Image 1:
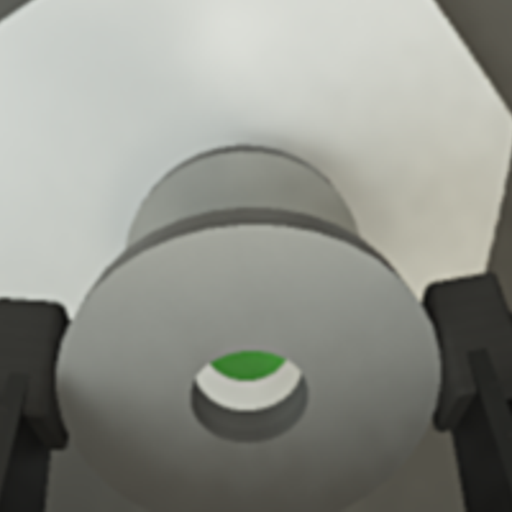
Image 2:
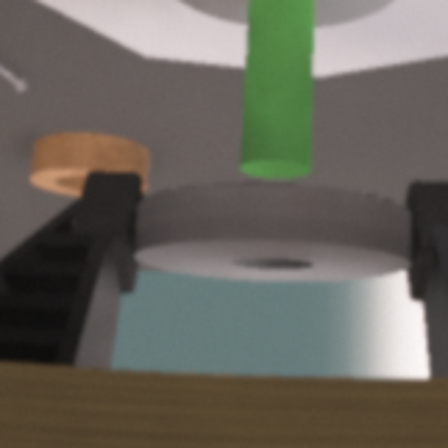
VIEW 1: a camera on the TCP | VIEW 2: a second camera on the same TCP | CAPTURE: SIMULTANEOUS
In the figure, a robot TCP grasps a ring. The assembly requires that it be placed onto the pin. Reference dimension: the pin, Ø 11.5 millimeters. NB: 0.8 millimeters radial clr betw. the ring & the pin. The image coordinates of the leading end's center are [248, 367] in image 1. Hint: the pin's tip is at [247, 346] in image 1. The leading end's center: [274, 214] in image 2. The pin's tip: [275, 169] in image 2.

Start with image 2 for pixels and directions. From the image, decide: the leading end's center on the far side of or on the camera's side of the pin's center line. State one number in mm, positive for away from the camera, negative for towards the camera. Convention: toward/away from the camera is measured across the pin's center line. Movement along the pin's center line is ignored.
0.5
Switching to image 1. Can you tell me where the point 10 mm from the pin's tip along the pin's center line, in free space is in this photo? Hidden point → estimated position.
[248, 381]
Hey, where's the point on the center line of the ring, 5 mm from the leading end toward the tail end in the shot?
[248, 386]
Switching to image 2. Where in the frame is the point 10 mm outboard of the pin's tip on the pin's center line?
[273, 230]
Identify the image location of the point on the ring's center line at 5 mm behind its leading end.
[273, 244]
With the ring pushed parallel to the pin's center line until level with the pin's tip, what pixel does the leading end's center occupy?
[275, 170]
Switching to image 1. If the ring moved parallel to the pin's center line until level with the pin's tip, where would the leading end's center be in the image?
[247, 343]
